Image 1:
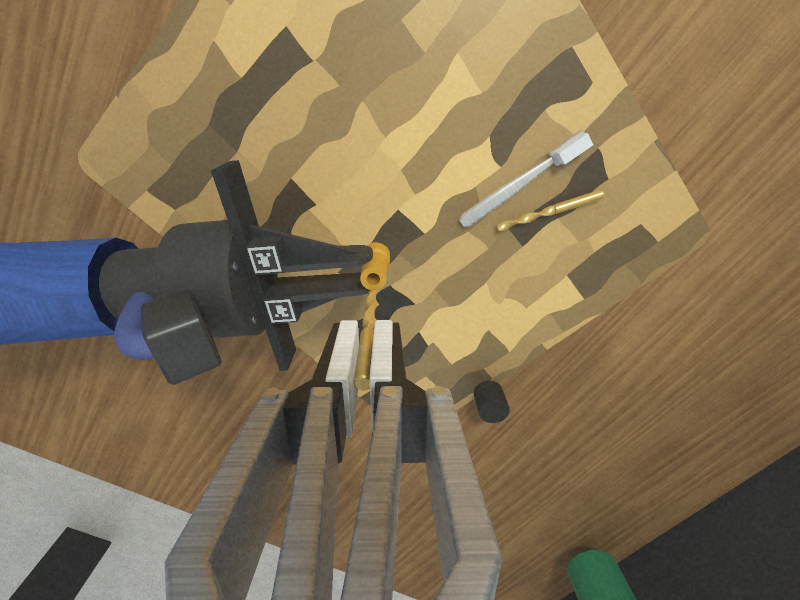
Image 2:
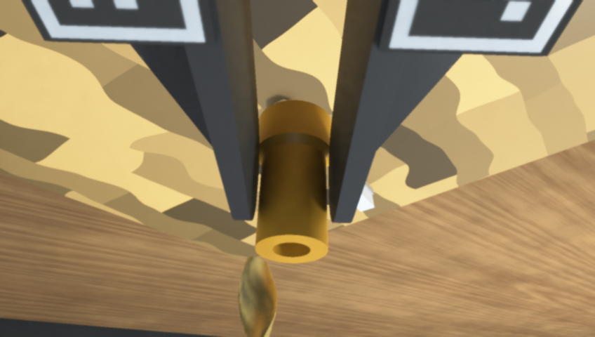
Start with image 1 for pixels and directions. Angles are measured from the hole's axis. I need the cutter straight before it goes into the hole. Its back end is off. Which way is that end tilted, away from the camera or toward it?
Toward the camera.

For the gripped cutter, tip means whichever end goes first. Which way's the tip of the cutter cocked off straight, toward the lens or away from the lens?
Away

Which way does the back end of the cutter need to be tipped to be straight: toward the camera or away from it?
The back end needs to be tipped away from the camera.

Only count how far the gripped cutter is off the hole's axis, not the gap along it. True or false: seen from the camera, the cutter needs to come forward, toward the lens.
True

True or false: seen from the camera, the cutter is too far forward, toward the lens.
False

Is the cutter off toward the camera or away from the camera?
away from the camera

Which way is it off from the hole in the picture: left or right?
Right

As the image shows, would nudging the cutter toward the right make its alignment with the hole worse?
Yes
